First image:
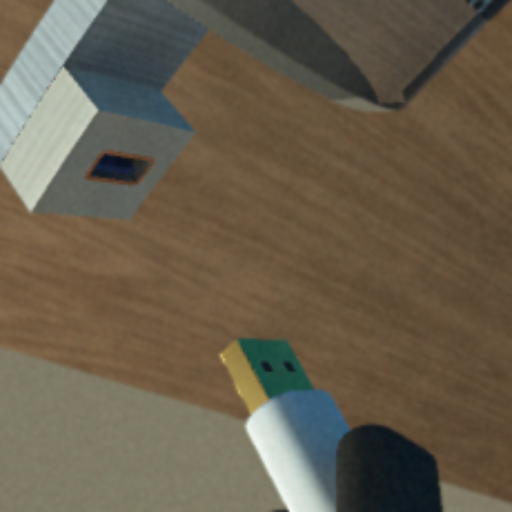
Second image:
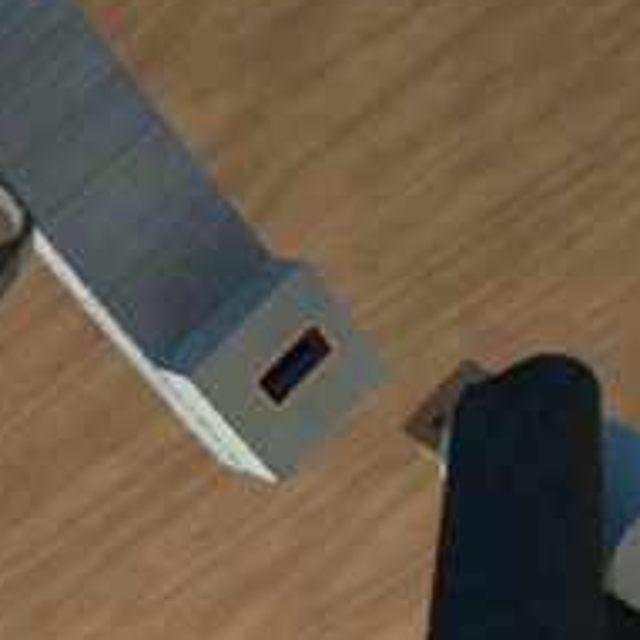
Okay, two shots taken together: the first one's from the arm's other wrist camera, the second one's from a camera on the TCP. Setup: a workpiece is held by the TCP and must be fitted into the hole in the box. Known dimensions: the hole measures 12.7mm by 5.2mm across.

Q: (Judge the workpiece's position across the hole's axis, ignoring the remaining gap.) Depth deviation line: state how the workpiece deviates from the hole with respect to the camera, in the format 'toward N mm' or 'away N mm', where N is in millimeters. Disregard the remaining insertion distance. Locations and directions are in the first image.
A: toward 1 mm

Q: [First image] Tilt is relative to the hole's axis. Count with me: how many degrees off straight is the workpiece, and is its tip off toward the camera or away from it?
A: 5 degrees, away from the camera.

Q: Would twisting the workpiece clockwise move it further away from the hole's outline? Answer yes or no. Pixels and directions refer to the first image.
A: No

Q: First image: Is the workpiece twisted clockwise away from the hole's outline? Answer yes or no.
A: No

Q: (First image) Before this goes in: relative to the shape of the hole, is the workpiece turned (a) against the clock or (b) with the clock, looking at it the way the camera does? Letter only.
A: a

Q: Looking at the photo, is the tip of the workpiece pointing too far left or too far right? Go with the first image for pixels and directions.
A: It's pointing too far right.

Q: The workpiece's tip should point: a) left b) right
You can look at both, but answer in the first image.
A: a
